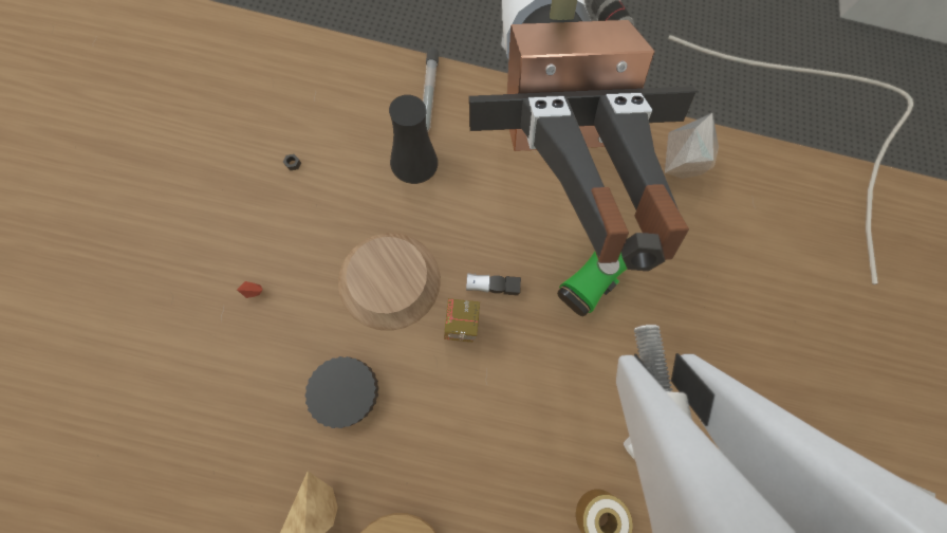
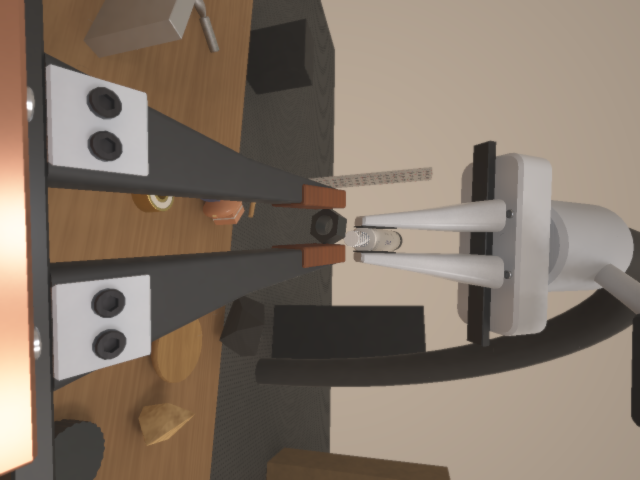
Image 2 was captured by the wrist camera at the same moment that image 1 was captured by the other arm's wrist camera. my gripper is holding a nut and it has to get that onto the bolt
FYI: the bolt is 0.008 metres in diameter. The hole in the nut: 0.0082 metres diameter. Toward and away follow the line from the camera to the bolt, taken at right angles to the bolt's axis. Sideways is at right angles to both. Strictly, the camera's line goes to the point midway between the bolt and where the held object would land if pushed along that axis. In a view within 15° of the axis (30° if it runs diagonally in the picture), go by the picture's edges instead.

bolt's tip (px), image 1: (646, 328)
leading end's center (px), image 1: (643, 260)
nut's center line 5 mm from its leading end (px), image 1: (641, 249)
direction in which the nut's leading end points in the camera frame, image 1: [-0.13, 0.79, -0.60]
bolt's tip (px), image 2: (351, 238)
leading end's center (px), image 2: (333, 228)
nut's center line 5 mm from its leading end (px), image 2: (326, 225)
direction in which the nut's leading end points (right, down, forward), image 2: [0.57, 0.16, 0.81]
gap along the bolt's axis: 24.3 mm
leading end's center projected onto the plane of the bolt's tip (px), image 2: (350, 230)
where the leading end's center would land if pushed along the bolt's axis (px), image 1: (658, 328)
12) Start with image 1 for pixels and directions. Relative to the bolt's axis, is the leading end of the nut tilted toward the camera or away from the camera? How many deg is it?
15° toward
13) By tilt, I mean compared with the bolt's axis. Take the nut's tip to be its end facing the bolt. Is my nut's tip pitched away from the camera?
No.
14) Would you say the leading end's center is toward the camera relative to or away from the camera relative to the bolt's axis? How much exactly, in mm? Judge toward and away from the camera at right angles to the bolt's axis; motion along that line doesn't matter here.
1.9 mm away
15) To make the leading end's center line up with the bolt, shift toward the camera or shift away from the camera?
toward
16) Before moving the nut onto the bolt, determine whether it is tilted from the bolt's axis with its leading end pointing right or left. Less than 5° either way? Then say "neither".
neither
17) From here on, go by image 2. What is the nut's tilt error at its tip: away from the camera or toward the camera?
The tip is off by 13° toward the camera.
